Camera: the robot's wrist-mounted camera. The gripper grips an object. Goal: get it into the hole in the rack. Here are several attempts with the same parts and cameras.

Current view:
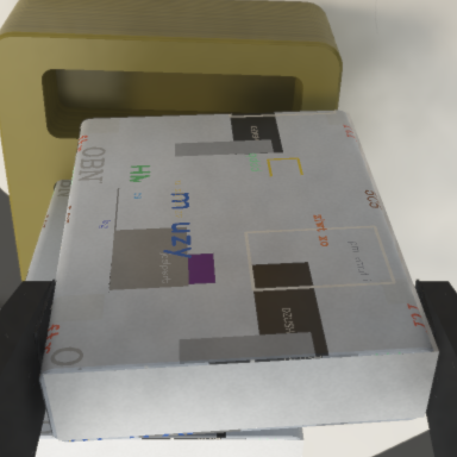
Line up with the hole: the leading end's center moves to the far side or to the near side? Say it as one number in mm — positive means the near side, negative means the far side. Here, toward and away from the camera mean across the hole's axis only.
+4.4

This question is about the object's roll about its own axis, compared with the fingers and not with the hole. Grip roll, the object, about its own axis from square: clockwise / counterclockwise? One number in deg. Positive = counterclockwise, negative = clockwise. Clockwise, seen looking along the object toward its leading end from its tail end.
0
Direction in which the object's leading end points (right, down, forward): [-0.09, -0.62, 0.78]

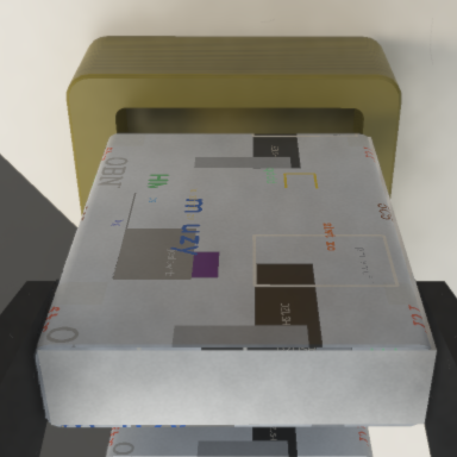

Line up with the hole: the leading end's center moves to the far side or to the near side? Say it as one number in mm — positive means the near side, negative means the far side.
-0.2

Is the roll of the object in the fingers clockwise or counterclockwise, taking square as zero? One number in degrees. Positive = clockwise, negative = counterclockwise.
0
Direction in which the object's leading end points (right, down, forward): [-0.01, -0.55, 0.84]

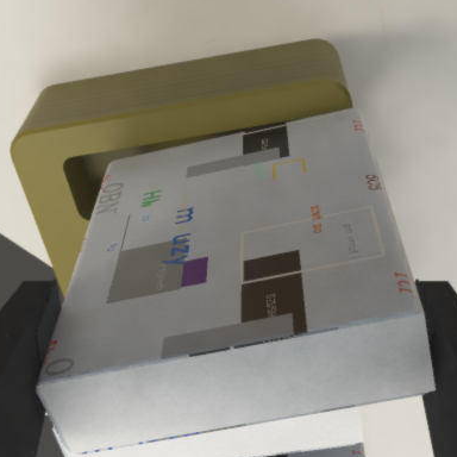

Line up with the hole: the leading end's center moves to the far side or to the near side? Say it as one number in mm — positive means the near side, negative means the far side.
-4.8

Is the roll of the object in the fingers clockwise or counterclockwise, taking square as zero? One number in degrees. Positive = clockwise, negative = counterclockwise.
-14
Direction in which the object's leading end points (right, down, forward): [-0.01, -0.55, 0.84]

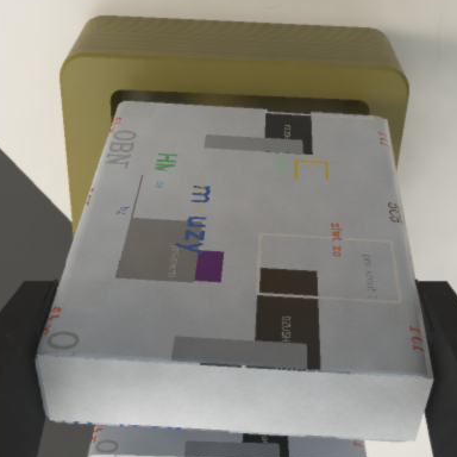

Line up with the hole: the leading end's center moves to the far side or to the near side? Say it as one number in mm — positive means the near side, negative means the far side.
-1.8

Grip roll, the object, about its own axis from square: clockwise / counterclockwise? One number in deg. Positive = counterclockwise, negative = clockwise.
-2
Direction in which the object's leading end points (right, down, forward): [0.04, -0.65, 0.76]
